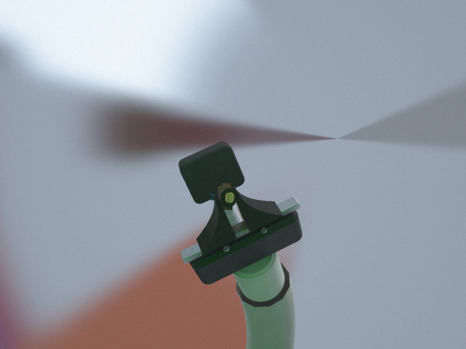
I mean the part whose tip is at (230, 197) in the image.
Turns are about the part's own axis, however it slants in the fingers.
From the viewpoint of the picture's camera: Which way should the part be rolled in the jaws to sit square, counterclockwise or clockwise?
counterclockwise
